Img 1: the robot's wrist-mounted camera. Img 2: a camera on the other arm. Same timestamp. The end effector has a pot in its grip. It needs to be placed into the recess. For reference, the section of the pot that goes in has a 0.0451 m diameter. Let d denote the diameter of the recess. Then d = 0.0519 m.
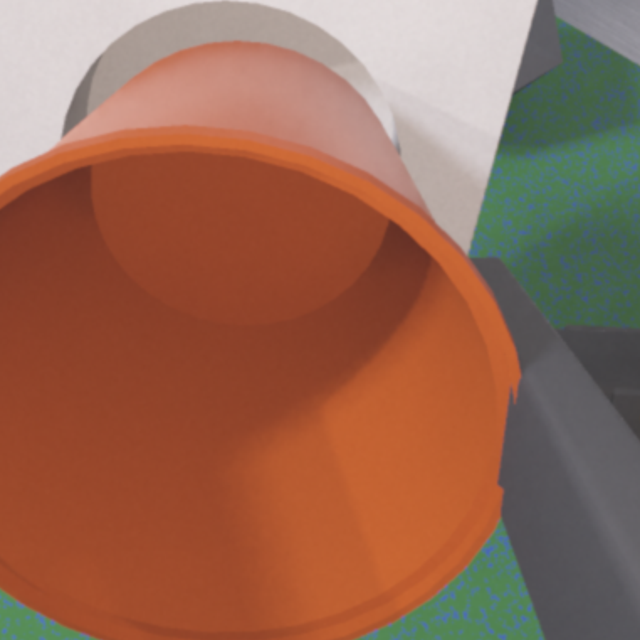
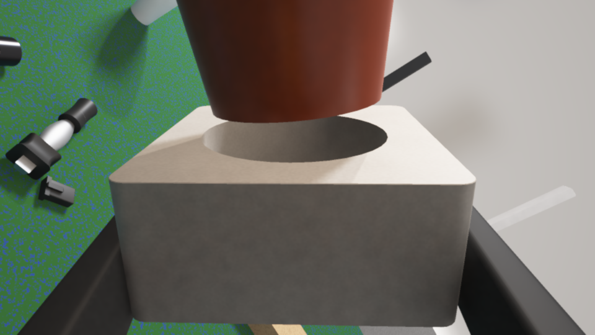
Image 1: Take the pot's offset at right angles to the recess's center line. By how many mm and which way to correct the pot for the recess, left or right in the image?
2.3 mm left
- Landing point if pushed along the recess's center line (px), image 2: (296, 135)
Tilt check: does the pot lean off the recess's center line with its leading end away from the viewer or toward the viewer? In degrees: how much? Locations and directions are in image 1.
5 degrees toward
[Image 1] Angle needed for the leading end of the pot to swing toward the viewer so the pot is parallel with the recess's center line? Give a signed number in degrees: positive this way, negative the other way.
-5
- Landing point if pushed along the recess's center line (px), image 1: (244, 172)
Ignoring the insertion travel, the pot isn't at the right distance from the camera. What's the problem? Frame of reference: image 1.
It's too close to the camera.
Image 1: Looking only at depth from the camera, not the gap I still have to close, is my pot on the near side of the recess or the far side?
It's on the near side.
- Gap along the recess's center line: 9.2 mm
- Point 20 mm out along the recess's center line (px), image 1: (217, 223)
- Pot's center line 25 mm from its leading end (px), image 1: (224, 279)
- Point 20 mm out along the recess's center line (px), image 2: (293, 60)
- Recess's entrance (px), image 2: (294, 132)
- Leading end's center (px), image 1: (240, 193)
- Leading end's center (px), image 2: (296, 102)
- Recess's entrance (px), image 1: (228, 173)
